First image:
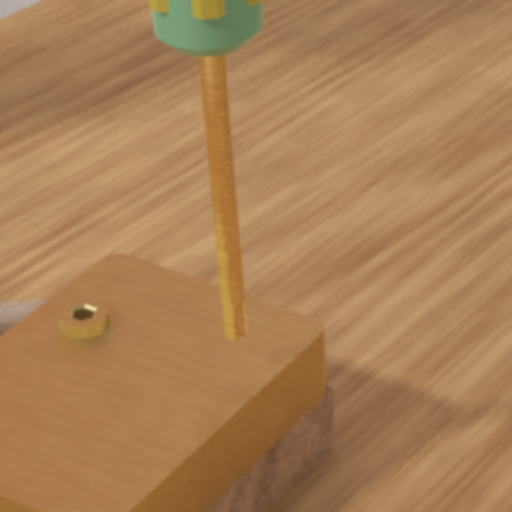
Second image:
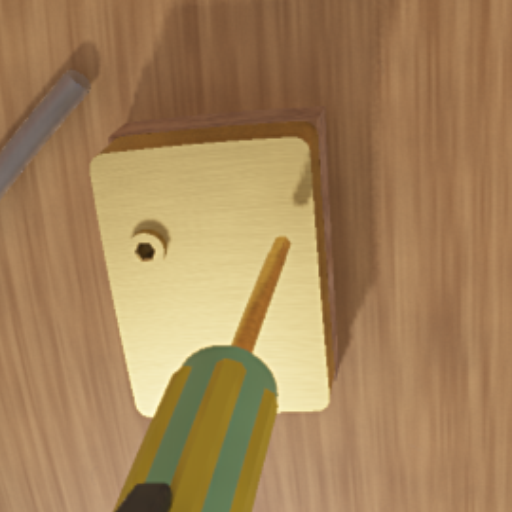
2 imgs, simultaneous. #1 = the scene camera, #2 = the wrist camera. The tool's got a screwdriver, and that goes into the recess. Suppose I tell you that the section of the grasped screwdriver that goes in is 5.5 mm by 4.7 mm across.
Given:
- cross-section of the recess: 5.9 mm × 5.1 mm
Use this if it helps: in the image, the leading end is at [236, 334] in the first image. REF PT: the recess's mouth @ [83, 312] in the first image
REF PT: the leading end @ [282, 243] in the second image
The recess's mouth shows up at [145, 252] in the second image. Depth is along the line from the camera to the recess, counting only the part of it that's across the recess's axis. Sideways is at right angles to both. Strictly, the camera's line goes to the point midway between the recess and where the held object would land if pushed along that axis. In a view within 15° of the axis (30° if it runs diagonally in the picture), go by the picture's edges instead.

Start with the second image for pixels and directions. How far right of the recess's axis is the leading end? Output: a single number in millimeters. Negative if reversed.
34.3
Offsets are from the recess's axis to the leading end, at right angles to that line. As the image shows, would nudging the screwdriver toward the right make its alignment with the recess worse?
Yes
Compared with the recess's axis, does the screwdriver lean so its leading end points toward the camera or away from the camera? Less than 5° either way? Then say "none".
none
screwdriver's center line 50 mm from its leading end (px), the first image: [219, 143]
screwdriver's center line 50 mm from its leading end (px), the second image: [249, 327]
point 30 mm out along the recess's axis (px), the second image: [115, 294]
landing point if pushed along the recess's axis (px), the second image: [285, 234]
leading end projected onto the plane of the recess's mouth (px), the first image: [237, 360]
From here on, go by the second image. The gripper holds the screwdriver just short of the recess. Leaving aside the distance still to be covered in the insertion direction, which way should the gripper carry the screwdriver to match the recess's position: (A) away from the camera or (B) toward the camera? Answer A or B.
A
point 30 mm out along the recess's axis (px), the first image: [70, 204]
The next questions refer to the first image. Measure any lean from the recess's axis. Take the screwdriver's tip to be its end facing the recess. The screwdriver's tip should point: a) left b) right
a
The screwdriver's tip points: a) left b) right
b
